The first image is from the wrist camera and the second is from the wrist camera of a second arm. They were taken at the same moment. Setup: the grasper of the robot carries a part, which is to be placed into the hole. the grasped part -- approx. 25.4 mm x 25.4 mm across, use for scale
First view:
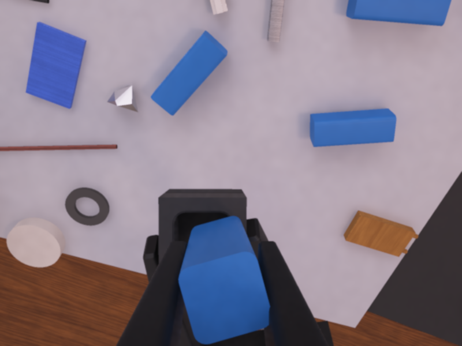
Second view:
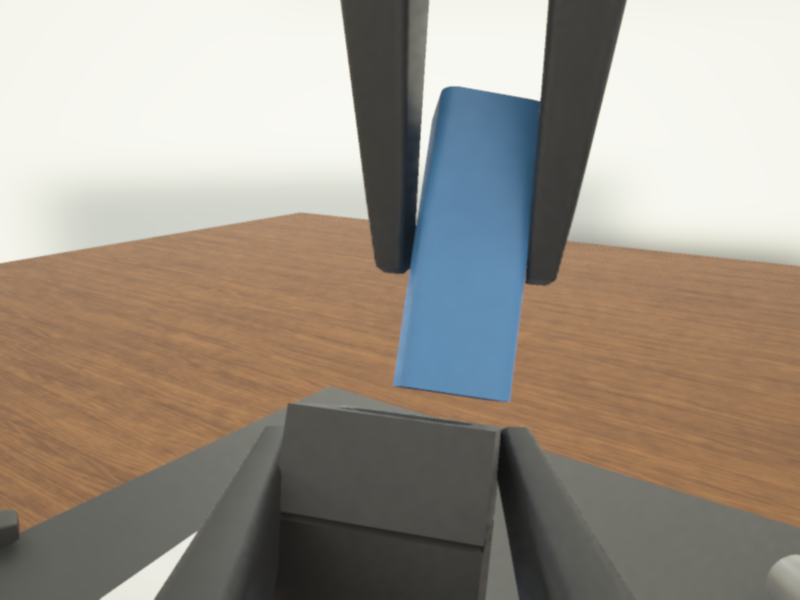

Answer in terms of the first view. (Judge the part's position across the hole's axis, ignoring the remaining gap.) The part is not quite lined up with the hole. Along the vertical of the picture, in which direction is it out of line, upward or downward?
Downward
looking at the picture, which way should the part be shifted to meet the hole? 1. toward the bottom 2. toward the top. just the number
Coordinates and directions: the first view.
2
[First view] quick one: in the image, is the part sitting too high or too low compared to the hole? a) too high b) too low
b
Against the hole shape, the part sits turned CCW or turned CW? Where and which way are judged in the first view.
CCW
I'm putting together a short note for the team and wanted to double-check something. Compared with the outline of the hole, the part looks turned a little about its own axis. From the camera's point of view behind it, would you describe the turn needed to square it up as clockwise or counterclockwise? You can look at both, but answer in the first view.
Clockwise
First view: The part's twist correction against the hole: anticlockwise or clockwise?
The twist correction is clockwise.
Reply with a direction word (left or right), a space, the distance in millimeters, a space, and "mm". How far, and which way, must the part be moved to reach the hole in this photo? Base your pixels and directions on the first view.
left 9.3 mm
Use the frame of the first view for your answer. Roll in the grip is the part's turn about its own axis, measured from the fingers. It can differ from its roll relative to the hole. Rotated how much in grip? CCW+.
+15°
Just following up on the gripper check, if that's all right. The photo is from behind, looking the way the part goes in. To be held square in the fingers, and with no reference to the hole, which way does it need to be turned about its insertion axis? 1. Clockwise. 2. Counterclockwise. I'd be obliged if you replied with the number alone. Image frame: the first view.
1
